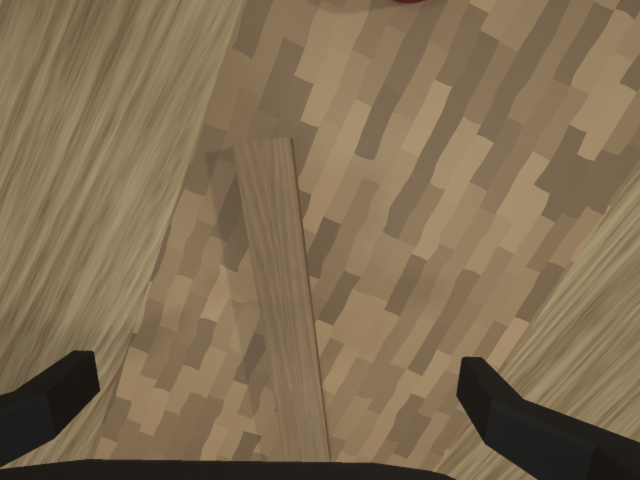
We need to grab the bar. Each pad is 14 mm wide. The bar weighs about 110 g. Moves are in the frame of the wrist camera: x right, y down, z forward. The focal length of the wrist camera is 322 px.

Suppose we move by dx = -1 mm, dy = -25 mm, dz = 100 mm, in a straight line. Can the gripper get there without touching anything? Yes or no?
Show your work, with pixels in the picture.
Path of the gripper's tip: (279, 374) to (299, 263)
Height above the table: 132 mm to 29 mm
Nothing is in the way.
Answer: Yes

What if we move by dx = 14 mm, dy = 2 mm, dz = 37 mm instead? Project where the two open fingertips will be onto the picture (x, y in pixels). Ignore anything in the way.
(193, 339) and (452, 344)

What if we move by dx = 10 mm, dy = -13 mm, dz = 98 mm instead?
(227, 282) and (404, 285)

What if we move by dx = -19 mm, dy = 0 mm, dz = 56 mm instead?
(140, 322) and (367, 326)

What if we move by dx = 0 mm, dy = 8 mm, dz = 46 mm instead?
(170, 345) and (413, 349)

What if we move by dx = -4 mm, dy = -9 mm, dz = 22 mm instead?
(130, 321) and (422, 326)

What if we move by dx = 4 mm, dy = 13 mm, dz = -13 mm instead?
(77, 445) and (498, 450)

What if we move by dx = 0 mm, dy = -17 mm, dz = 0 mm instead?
(97, 314) and (458, 321)
